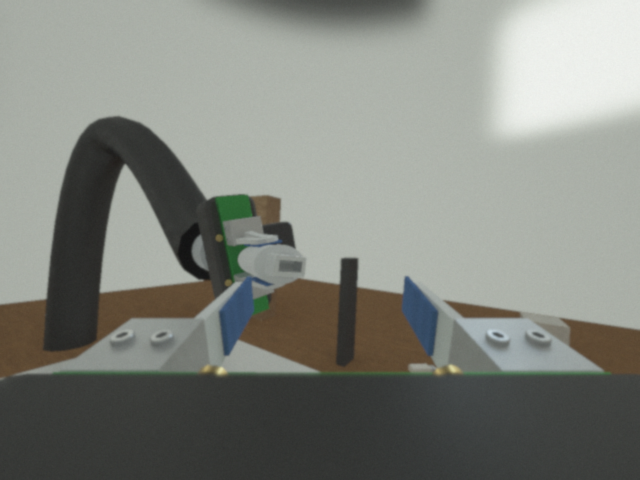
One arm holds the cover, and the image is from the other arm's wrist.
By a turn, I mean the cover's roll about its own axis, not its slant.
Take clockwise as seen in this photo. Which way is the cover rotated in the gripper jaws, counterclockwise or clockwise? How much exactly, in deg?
18° clockwise
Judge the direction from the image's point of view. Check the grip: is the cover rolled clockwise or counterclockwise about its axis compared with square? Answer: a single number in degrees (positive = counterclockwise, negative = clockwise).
-18
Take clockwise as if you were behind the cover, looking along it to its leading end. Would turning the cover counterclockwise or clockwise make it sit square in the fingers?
Clockwise
